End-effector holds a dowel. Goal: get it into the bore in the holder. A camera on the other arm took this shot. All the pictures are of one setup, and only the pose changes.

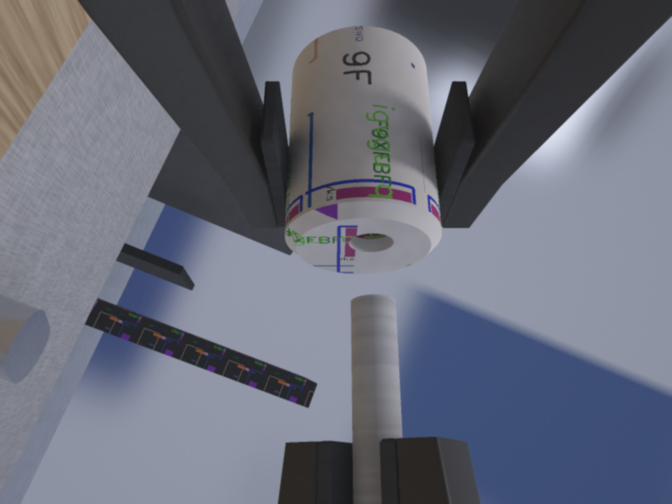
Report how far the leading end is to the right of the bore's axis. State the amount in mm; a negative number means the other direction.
0.0
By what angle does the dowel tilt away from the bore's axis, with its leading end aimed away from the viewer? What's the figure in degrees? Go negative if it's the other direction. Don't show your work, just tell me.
0
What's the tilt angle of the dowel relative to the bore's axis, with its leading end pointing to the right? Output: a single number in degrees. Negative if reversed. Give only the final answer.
0

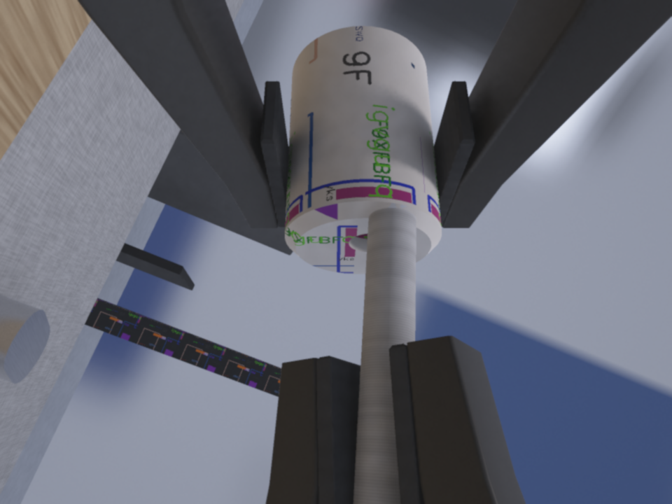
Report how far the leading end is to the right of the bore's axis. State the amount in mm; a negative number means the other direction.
3.6
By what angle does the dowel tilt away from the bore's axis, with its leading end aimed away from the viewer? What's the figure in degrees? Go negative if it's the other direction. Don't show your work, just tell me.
1
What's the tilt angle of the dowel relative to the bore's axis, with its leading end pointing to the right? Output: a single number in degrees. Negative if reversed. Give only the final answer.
4

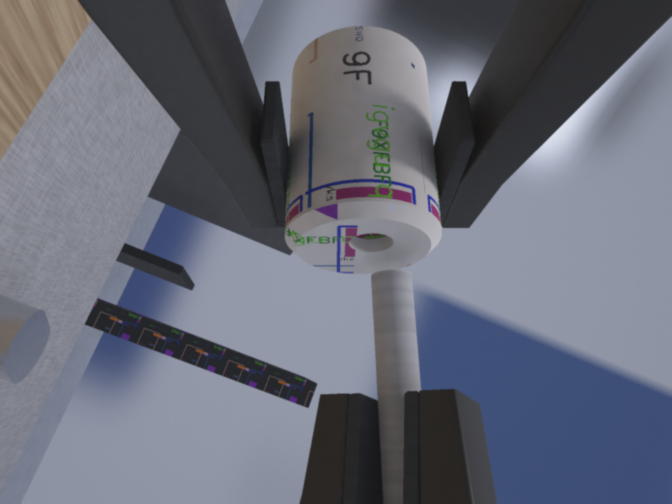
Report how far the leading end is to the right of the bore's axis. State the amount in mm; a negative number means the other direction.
3.3
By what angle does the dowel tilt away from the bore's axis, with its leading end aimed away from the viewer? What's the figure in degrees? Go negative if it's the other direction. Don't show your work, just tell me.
-6
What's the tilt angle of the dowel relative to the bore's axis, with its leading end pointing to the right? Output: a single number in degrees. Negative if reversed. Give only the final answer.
-1

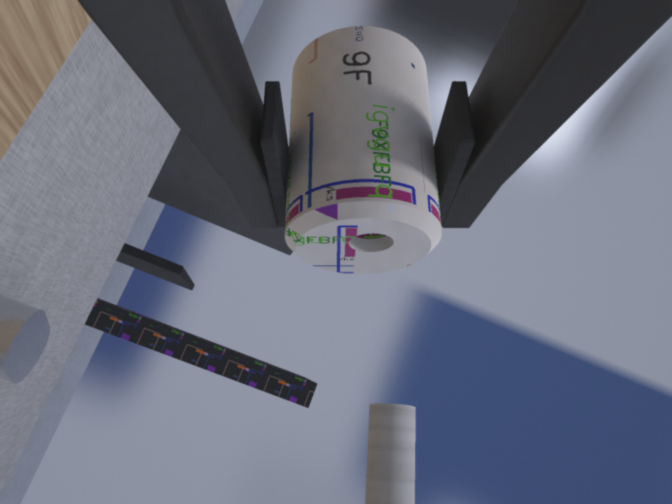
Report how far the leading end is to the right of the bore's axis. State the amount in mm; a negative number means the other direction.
2.5
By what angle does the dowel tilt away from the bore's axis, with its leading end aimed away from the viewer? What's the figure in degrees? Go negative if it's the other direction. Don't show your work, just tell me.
-1
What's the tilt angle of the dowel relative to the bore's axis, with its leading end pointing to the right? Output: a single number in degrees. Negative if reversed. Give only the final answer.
4

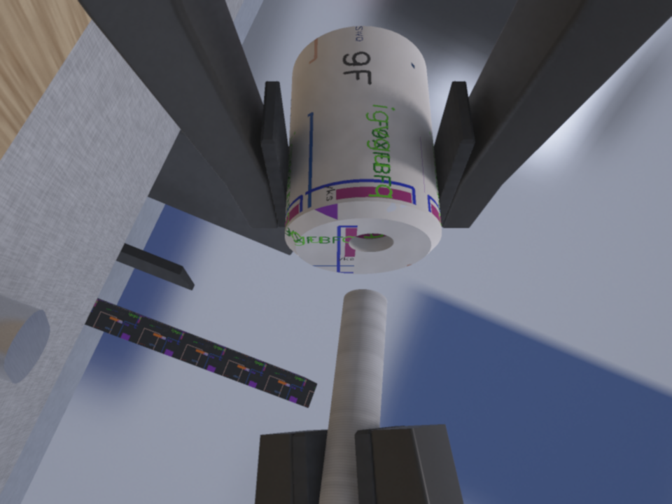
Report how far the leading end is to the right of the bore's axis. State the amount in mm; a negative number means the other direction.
-1.3
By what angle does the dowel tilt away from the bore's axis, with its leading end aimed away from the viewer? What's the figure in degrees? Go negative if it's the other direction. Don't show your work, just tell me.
12
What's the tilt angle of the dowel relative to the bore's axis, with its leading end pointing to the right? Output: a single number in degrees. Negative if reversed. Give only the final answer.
6

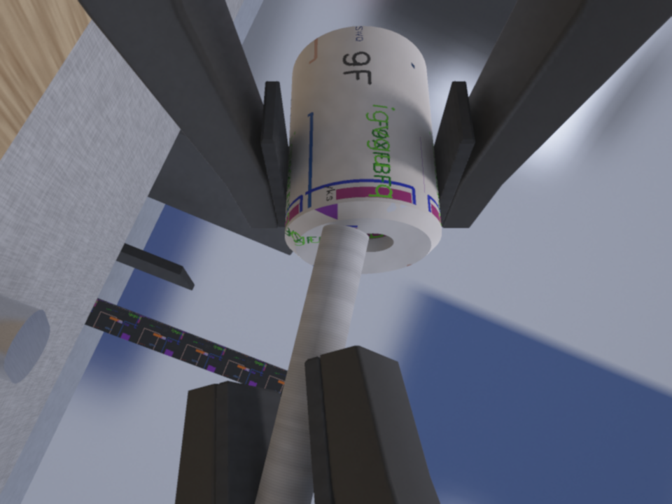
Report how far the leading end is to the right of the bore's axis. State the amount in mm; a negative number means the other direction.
-4.2
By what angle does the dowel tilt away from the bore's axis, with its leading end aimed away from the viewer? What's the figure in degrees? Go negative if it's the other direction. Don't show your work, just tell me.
-7
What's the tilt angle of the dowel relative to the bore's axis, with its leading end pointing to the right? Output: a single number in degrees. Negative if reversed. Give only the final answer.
13

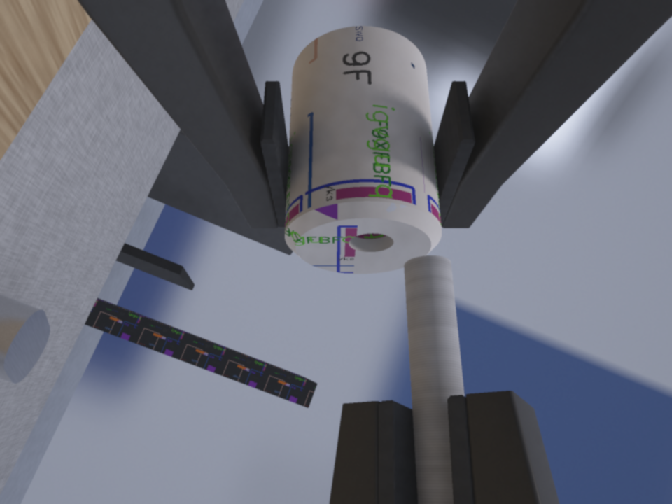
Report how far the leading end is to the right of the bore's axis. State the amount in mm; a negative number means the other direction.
9.2
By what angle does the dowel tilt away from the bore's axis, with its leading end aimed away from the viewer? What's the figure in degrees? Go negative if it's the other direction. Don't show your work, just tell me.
0
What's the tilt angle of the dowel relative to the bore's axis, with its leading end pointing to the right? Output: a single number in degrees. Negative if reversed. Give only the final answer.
0

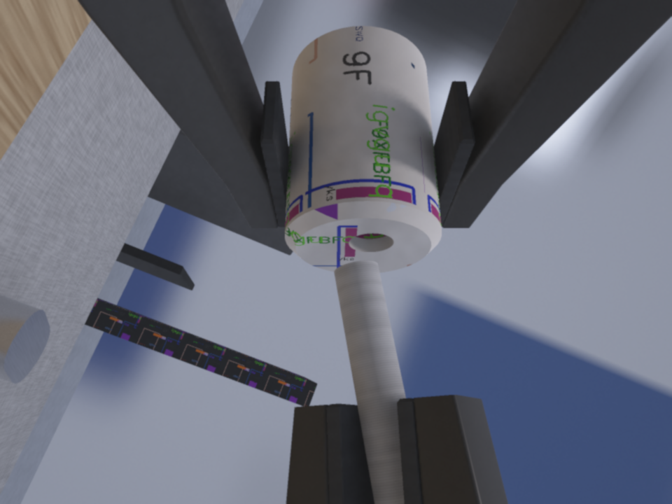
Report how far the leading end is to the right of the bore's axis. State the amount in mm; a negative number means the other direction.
-2.7
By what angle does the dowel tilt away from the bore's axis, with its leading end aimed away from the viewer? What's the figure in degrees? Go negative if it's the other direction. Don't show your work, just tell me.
-4
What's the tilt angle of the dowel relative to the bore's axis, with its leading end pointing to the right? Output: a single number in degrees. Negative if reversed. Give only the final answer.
-9
